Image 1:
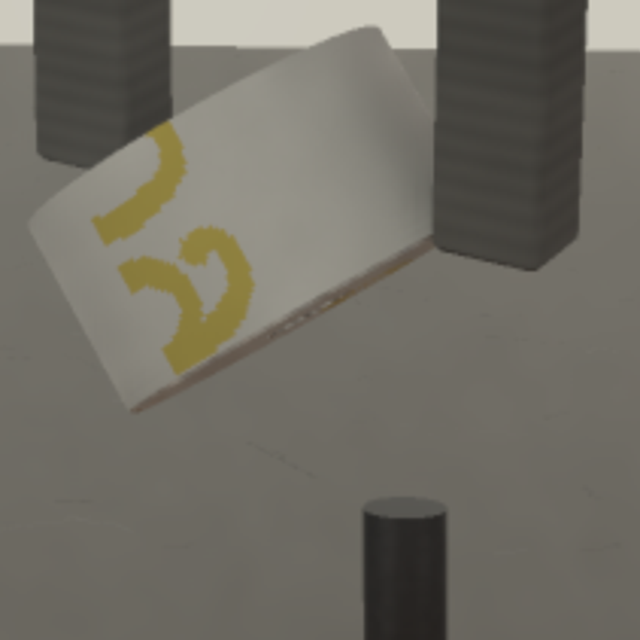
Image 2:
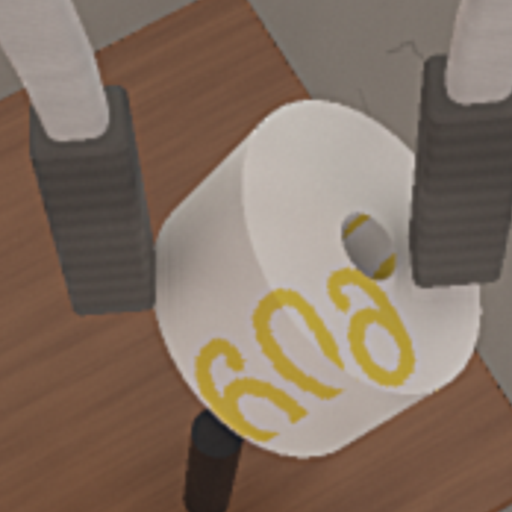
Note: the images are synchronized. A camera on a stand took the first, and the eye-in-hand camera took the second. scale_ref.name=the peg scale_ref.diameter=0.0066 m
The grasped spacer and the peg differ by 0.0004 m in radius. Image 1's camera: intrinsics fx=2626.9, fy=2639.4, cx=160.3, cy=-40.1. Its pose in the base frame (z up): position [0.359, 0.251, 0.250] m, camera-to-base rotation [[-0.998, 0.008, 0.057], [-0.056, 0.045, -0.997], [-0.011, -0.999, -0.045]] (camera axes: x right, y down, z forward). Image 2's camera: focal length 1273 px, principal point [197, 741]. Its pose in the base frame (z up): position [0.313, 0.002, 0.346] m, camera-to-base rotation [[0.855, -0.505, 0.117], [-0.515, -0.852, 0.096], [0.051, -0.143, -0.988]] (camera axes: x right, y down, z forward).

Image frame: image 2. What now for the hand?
Tilt the grasped spacer's top 29° to the left and 13° toward the viewer, pivoting on its bottom. Move the grasped spacer 3.4 mm to the left and 7.2 mm toward the viewer. Then guide it straight on.
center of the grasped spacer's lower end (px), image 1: [308, 314]
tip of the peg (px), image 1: [404, 507]
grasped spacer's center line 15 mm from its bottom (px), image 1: [213, 144]
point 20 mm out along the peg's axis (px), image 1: [403, 252]
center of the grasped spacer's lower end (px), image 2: [270, 323]
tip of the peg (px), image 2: [218, 431]
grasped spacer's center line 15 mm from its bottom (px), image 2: [359, 254]
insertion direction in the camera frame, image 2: [-0.05, 0.14, 0.99]
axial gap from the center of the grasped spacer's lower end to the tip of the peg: 15.7 mm
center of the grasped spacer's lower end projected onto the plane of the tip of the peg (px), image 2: [256, 383]
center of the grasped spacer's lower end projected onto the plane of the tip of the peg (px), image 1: [310, 517]
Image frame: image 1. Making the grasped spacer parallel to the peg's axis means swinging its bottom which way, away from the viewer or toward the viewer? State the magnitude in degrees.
away, 12°
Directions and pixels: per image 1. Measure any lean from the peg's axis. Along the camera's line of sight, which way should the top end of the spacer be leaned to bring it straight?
Toward the camera
